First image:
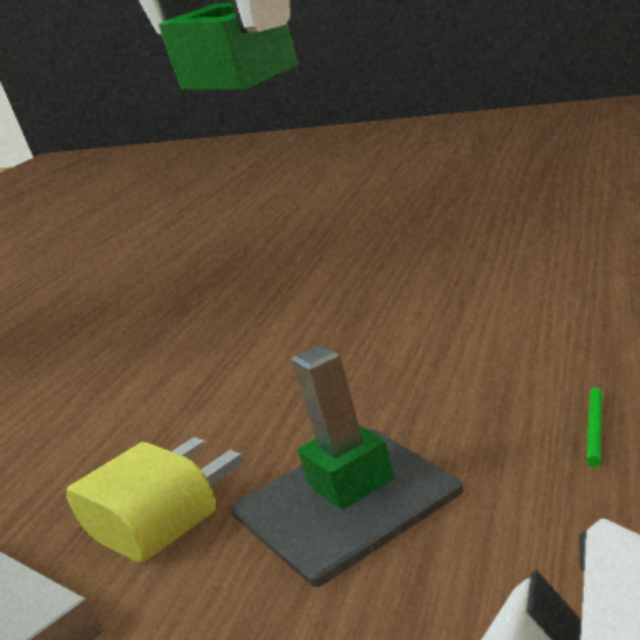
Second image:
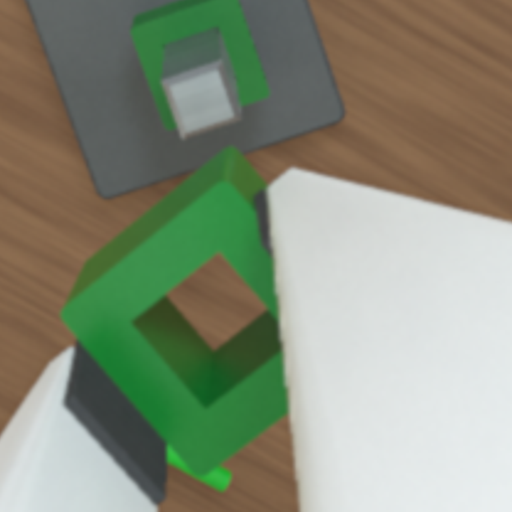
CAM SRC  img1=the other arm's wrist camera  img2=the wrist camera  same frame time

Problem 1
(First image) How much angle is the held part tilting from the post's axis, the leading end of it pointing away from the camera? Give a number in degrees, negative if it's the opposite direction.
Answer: +4.3
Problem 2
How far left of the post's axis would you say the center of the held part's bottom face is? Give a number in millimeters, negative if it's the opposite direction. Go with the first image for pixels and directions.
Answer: -1.6
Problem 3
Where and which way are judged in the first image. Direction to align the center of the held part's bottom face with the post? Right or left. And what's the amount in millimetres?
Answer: Left, 1.6 mm
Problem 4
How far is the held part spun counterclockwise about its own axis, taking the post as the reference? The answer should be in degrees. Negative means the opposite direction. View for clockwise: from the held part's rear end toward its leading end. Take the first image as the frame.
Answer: +21.2
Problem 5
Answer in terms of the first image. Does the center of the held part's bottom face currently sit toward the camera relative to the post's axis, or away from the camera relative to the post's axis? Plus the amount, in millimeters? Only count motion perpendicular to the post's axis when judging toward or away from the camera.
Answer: Away, 1.4 mm
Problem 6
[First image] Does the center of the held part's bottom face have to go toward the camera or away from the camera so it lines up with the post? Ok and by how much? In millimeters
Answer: Toward, 1.4 mm
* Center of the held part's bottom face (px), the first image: [240, 76]
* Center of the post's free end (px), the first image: [314, 354]
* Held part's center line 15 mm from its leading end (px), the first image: [222, 19]
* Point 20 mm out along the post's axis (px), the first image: [299, 299]
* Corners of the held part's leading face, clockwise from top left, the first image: [179, 89], [236, 65], [300, 64], [245, 90]
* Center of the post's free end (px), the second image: [201, 101]
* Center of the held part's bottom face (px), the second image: [219, 280]
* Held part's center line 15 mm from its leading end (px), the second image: [213, 325]
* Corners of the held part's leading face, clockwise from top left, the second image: [80, 264], [232, 141], [363, 296], [208, 414]
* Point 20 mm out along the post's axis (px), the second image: [203, 127]
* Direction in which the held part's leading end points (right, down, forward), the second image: [0.12, -0.12, 0.99]
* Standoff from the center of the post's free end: 87.7 mm
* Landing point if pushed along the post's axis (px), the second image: [208, 110]
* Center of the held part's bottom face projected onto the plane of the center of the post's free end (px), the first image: [319, 351]
